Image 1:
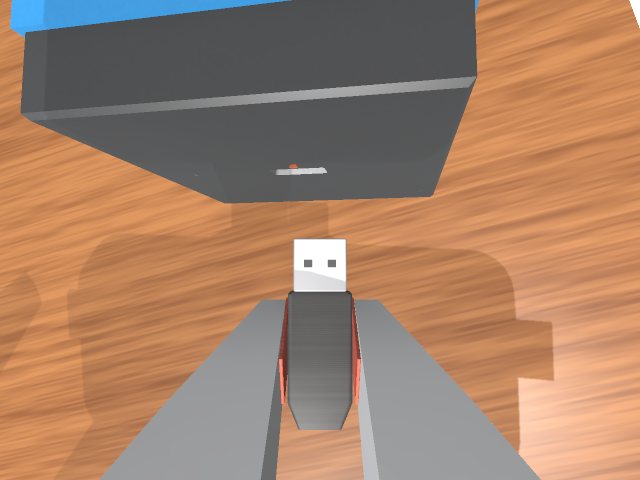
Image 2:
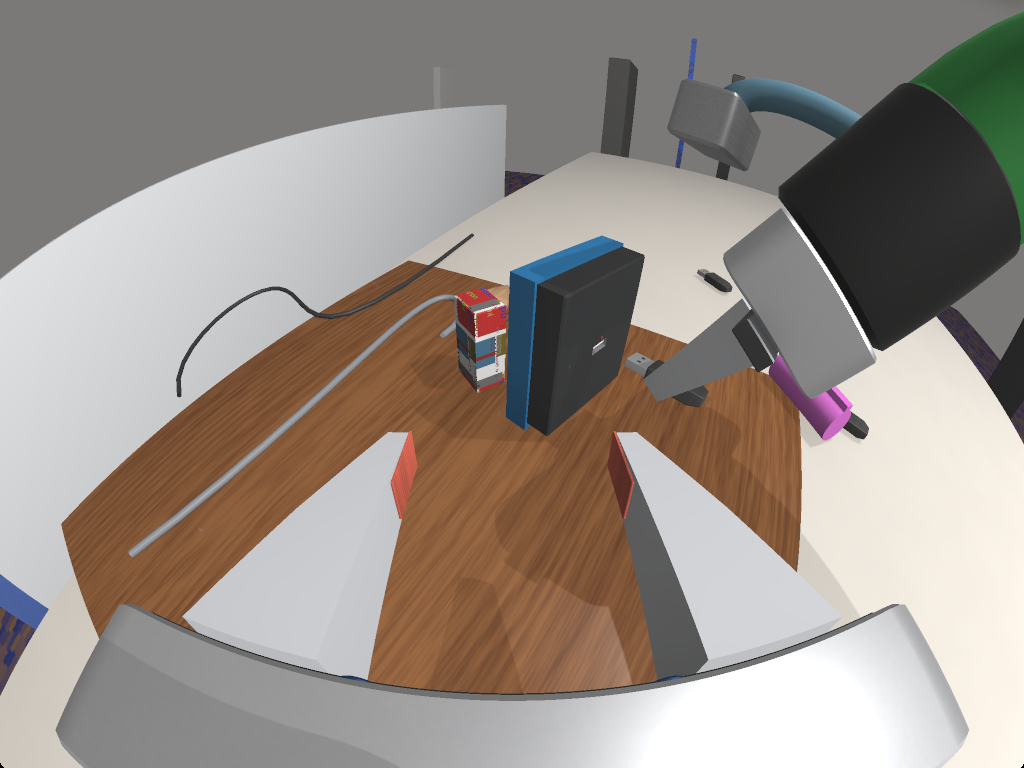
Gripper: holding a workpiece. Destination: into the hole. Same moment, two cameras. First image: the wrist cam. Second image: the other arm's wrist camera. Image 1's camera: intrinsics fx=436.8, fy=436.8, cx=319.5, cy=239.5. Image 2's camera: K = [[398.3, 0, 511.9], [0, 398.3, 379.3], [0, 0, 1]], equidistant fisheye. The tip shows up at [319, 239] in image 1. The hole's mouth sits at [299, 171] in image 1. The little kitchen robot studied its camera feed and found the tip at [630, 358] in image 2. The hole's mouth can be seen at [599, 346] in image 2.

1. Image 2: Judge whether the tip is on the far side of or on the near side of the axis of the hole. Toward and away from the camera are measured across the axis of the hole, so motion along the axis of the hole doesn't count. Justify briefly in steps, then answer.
Image 2: tip at [630, 358], hole at [599, 346]
Image 1: tip at [319, 239], hole at [299, 171]
Let g be the gap along the axis, d the offset away from image 2's camera, and s the offset downward in image 2
s ≈ -1.7 mm
In image 2 it looks 16.5 mm out along the axis: 0.93 g + 0.38 d = 16.5
In image 1 it looks 4.9 mm across the axis (right is positive): 0.91 d - 0.41 s = 4.9
Solving: g = 15.9 mm, d = 4.6 mm
So: Far side

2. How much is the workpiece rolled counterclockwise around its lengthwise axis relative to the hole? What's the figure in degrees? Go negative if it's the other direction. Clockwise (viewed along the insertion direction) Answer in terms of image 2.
-11

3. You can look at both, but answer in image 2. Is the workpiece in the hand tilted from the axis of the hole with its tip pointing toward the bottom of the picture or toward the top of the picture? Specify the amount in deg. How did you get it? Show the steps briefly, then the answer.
Tip at [630, 358]
30 mm back along its center line: [682, 387]
If it were straight, that would be at [682, 387]
The difference has a component of 0.0 px toward the bottom of the picture
At about 2.11 px/mm, that's 0.0 / 2.11 = 0.0 mm
Its rear end leans asin(0.0 / 30) = 0° that way
So: 0 degrees

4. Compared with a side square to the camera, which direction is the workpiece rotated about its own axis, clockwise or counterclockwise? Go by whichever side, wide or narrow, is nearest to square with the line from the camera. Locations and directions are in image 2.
Counterclockwise
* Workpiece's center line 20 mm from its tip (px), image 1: [319, 326]
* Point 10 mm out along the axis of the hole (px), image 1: [299, 213]
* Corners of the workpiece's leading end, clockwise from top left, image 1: [293, 238], [346, 238], [345, 240], [294, 240]
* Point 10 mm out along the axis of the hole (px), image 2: [616, 355]
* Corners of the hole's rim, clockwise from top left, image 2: [593, 347], [607, 337], [605, 345], [591, 355]
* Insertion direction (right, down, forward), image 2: [-0.72, -0.47, 0.51]
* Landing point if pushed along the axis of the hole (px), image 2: [604, 344]
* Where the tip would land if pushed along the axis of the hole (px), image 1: [319, 172]
